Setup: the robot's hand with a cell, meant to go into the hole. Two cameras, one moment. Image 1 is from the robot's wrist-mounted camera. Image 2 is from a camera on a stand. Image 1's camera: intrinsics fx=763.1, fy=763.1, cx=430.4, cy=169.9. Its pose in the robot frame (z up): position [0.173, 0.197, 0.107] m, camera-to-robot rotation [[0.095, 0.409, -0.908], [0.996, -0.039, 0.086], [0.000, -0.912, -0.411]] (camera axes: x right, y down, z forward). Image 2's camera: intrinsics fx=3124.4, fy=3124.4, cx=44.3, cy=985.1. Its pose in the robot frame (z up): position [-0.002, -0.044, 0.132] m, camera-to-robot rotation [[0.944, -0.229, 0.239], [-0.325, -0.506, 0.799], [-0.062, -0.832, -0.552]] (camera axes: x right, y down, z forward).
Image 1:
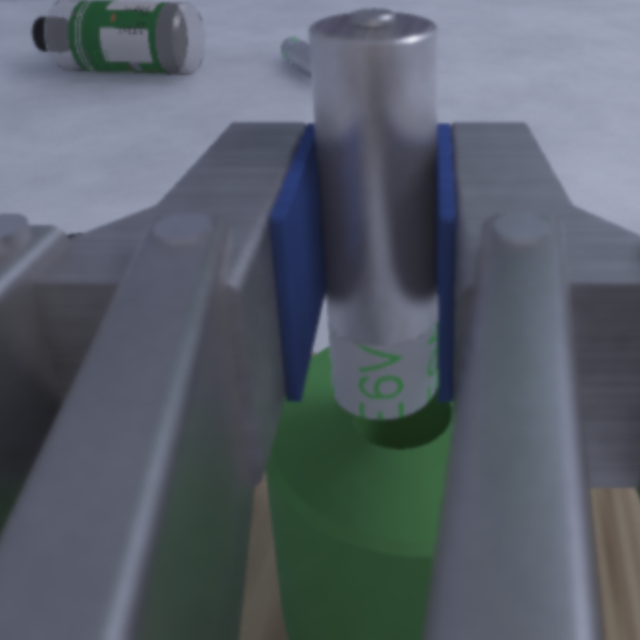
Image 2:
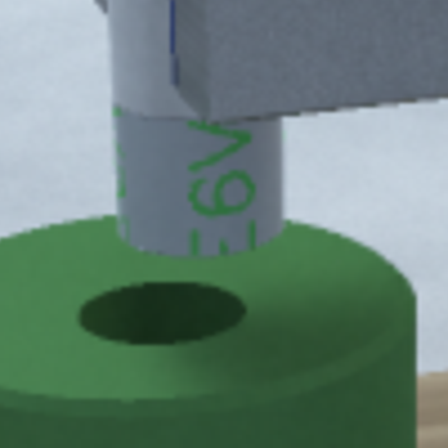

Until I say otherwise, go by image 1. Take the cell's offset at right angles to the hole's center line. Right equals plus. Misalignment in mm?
-2.3 mm
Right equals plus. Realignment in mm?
2.3 mm
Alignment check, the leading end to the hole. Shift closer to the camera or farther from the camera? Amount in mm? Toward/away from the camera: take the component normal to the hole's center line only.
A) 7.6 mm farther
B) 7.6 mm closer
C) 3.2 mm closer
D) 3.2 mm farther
D
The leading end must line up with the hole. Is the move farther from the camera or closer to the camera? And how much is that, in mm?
farther, 3.2 mm
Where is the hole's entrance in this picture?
x=401, y=411
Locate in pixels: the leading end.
x=384, y=384
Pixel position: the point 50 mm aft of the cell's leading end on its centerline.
x=373, y=24
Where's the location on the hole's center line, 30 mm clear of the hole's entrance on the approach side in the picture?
x=398, y=230
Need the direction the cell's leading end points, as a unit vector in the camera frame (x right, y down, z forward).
[0.00, 0.91, 0.41]
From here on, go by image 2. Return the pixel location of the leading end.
x=201, y=230
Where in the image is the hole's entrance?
x=161, y=312
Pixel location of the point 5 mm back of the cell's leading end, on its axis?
x=199, y=173
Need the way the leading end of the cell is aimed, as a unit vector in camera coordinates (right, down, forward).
[0.06, 0.83, 0.55]
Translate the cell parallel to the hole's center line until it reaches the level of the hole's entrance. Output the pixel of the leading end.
x=204, y=315
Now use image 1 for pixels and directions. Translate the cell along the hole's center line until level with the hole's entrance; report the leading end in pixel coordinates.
x=385, y=428
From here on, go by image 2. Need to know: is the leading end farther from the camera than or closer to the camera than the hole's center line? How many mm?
closer, 1.2 mm
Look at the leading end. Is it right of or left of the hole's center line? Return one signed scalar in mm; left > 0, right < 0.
-3.8
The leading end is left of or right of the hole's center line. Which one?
right
